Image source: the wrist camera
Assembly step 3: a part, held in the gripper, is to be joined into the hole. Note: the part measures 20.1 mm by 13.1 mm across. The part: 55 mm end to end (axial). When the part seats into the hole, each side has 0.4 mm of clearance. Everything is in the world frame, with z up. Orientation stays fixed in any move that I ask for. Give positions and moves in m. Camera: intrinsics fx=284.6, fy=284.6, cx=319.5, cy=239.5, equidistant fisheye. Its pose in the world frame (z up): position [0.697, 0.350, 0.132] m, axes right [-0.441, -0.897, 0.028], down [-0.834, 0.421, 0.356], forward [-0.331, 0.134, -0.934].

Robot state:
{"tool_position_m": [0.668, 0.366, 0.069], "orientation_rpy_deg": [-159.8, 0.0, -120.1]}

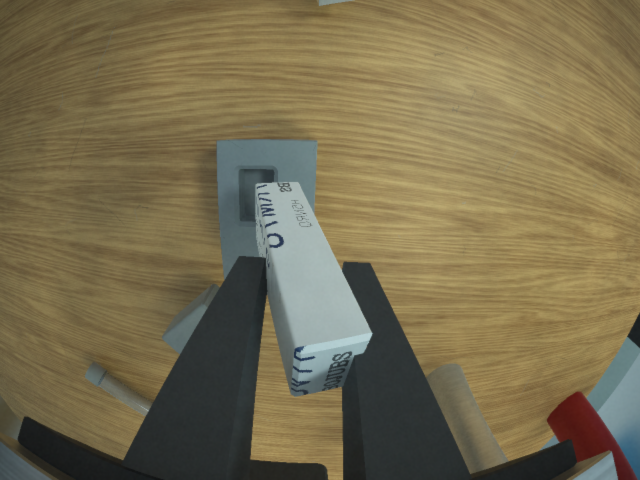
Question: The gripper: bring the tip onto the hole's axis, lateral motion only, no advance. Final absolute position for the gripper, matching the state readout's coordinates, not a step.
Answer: [0.673, 0.375, 0.069]

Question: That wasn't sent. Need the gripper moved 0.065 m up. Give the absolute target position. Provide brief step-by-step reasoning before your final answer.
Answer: Now at [0.668, 0.366, 0.069]
Move by [0.000, 0.000, 0.065]
x: 0.668 + 0.000 = 0.668
y: 0.366 + 0.000 = 0.366
z: 0.069 + 0.065 = 0.134
Final answer: [0.668, 0.366, 0.134]
